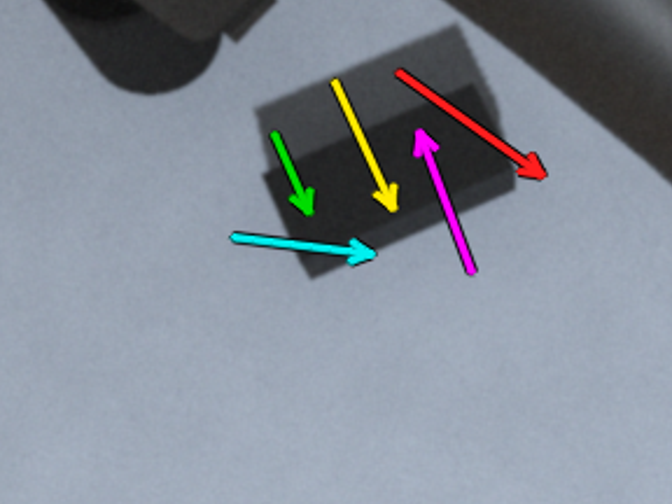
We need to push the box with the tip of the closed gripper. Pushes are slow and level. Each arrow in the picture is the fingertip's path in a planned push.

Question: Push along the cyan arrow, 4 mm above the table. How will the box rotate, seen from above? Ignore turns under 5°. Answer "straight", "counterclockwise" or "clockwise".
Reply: counterclockwise
